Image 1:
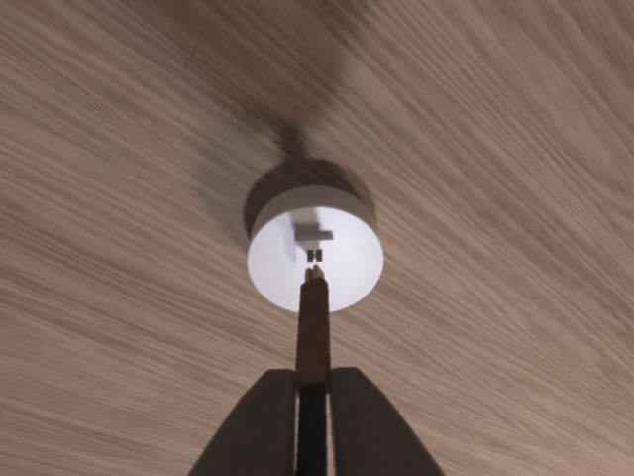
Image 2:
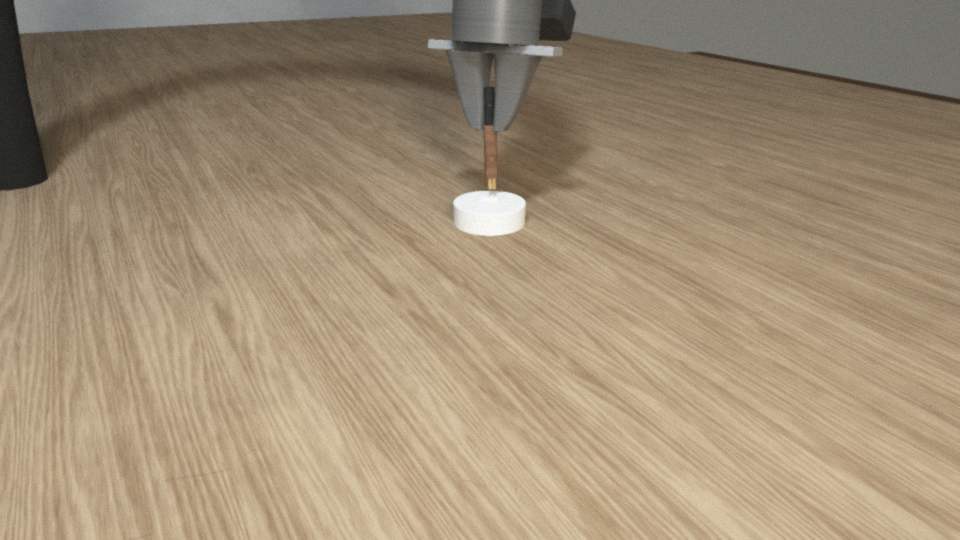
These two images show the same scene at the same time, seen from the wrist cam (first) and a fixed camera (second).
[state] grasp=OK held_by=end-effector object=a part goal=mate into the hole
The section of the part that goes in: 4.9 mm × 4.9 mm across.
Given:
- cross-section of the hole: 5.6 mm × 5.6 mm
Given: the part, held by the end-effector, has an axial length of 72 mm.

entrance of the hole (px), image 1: x=314, y=255
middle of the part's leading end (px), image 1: x=314, y=269
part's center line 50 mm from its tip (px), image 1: x=312, y=405
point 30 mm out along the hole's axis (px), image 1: x=317, y=318
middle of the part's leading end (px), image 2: x=491, y=188
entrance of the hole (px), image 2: x=493, y=194
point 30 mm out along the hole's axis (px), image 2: x=493, y=154
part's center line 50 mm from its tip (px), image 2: x=489, y=119
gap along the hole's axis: 5 mm
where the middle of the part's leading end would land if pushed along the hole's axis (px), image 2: x=491, y=195
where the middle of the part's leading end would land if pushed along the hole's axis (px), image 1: x=314, y=260
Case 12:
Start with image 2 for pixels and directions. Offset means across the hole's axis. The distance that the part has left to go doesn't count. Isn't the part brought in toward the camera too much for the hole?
Yes
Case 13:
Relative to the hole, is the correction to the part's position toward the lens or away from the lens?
Away from the lens
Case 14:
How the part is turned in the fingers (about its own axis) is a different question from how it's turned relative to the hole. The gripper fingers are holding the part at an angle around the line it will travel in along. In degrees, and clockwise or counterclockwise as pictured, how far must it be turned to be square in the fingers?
31 degrees, clockwise
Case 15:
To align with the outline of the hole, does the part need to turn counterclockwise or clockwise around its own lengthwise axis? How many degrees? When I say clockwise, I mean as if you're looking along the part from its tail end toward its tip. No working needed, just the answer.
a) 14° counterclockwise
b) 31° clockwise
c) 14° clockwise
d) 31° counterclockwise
b
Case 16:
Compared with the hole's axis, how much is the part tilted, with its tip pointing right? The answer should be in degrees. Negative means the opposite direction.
2
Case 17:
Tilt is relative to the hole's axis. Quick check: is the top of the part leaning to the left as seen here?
Yes.
